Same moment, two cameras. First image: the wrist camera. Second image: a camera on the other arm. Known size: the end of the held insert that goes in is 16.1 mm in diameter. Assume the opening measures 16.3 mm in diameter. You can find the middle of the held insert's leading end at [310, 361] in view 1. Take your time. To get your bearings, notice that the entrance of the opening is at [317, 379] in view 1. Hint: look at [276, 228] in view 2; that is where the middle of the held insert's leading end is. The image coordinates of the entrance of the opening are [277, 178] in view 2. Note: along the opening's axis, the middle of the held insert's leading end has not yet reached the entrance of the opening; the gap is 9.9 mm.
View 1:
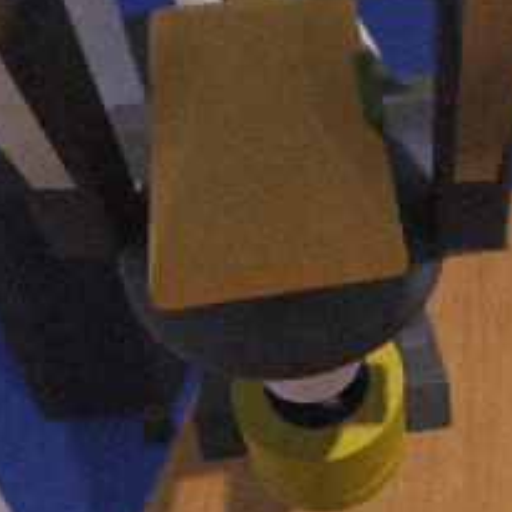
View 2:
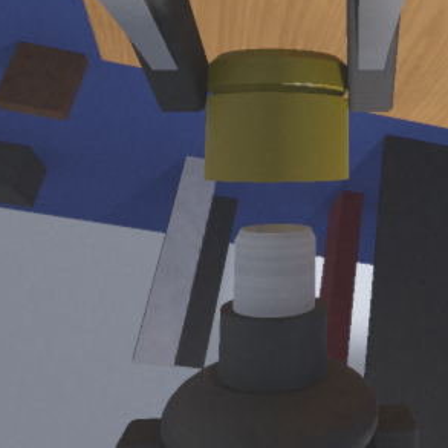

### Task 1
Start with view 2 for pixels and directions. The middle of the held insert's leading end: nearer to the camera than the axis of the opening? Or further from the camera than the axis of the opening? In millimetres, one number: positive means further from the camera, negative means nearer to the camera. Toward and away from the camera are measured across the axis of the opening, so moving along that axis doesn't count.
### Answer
1.9
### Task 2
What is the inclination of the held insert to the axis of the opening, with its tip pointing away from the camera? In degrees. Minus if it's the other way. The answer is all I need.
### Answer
0
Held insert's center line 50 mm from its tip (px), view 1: [269, 145]
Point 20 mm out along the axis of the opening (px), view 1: [305, 316]
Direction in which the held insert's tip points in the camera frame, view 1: [-0.01, 0.62, 0.79]
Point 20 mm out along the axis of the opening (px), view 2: [275, 283]
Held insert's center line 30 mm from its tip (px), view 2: [272, 389]
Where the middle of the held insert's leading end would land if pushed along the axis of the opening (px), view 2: [277, 177]
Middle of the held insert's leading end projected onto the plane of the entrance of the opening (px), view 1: [316, 390]
